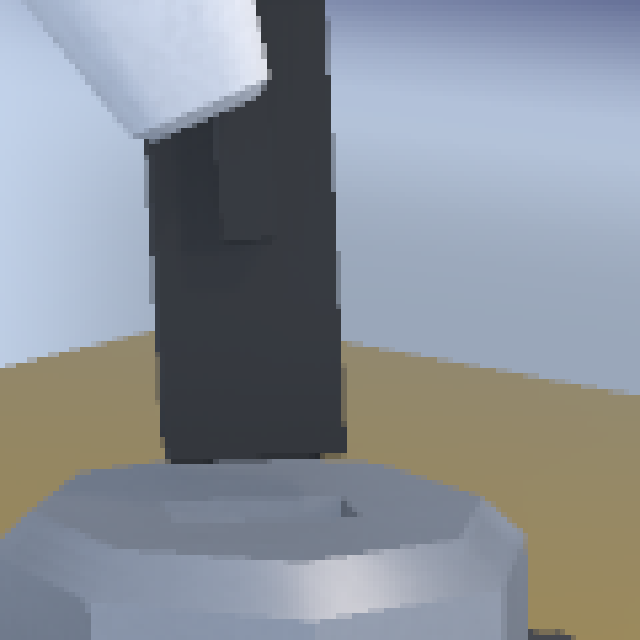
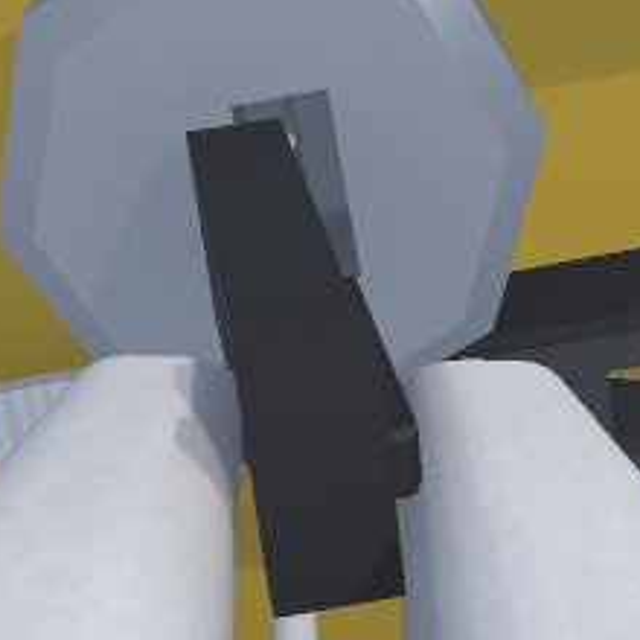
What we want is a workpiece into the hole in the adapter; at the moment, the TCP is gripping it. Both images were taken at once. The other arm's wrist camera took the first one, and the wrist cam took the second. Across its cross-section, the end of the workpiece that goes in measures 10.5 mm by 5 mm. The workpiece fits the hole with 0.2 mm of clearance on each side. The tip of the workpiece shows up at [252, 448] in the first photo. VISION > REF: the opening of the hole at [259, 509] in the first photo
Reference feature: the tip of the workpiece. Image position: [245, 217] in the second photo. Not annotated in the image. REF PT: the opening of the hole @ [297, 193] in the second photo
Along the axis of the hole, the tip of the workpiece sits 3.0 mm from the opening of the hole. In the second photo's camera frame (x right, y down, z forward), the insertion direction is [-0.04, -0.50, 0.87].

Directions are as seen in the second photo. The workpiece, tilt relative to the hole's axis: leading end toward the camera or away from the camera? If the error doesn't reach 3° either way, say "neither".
neither

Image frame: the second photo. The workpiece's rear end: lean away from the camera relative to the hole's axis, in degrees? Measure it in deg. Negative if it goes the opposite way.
1

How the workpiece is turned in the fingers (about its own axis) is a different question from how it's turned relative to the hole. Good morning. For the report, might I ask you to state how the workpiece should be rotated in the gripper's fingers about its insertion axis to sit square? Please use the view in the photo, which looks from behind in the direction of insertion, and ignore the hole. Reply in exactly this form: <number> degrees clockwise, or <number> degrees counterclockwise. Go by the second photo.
7 degrees clockwise

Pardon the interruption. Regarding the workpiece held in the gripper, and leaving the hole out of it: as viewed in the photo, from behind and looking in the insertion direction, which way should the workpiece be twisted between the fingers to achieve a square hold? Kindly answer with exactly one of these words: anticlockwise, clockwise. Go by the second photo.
clockwise

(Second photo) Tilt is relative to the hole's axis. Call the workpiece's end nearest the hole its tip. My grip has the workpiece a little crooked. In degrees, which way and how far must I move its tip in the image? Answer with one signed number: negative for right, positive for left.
-6°

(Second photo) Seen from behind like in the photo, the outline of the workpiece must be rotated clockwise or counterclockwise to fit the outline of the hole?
counterclockwise

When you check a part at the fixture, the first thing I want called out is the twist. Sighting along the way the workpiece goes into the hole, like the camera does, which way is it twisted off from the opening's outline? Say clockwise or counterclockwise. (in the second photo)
clockwise
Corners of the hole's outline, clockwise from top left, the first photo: [160, 501], [341, 496], [361, 517], [174, 523]
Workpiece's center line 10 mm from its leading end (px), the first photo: [243, 285]
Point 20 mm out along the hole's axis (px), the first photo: [250, 168]
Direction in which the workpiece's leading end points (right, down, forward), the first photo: [0.07, 0.99, 0.10]
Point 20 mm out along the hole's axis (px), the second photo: [305, 333]
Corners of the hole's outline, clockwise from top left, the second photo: [230, 106], [327, 88], [361, 276], [269, 292]
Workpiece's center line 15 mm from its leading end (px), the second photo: [279, 329]
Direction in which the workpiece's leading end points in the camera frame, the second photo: [-0.15, -0.51, 0.84]
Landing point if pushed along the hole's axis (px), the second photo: [246, 200]
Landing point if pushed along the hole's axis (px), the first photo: [253, 497]
